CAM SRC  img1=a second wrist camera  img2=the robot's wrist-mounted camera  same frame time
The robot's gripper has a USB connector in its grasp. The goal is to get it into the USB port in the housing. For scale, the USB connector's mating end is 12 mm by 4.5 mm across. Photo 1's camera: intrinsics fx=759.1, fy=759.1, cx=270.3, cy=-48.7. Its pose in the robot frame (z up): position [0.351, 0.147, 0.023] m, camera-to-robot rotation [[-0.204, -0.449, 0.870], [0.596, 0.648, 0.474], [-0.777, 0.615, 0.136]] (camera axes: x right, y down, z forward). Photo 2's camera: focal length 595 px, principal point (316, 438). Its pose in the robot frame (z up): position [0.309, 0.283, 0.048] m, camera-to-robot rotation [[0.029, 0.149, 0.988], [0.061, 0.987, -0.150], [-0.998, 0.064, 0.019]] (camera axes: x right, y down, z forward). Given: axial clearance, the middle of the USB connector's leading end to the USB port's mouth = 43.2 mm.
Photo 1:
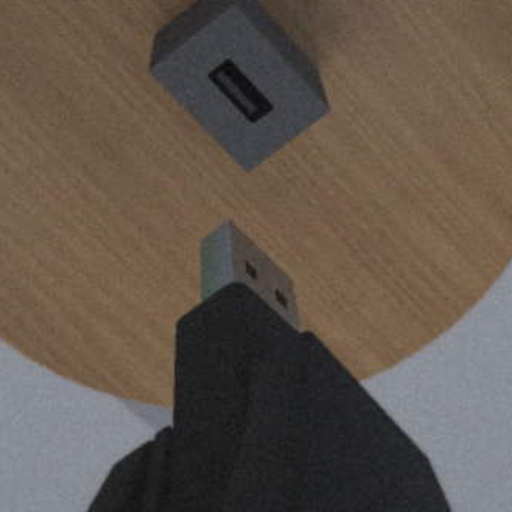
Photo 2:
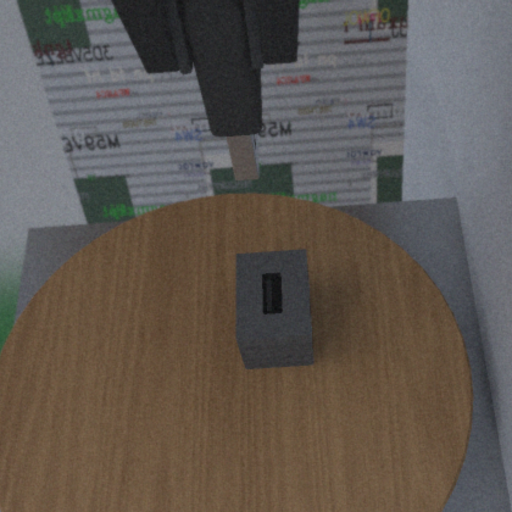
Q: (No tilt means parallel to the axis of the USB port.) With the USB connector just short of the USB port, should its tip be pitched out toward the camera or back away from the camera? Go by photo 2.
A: Out toward the camera
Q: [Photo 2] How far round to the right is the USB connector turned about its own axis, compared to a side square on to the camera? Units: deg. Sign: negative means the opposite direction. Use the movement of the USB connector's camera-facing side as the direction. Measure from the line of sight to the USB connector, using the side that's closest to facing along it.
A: -8
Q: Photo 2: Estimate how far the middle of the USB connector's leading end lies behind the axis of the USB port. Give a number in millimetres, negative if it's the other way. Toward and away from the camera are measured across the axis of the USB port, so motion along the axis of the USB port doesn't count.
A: 1.0
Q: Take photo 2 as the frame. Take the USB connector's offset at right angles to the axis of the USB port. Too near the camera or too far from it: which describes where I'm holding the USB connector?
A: Too far from it.
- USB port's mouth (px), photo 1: (240, 91)
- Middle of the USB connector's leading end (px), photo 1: (247, 259)
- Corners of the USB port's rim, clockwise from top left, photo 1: (206, 75), (228, 57), (275, 107), (252, 124)
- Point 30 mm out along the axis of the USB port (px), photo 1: (248, 197)
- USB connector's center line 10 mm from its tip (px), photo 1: (253, 327)
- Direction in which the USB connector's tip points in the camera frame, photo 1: [-0.09, -0.32, 0.94]
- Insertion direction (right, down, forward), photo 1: [-0.07, -0.30, 0.95]
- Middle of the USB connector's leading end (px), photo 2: (247, 155)
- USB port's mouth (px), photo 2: (272, 293)
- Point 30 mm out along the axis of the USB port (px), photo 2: (256, 209)
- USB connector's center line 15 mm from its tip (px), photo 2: (233, 86)
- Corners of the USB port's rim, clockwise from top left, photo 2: (262, 273), (281, 272), (282, 313), (263, 314)
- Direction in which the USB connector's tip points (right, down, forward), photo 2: [0.04, 0.32, 0.95]
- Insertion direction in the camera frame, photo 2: [0.04, 0.36, 0.93]
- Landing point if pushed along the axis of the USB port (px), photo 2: (272, 289)
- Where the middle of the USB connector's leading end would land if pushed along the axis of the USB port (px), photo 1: (237, 87)
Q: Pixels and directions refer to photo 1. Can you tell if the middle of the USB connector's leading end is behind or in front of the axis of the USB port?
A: In front
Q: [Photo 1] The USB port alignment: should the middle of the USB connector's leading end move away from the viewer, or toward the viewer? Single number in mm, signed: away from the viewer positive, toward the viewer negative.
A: 0.9
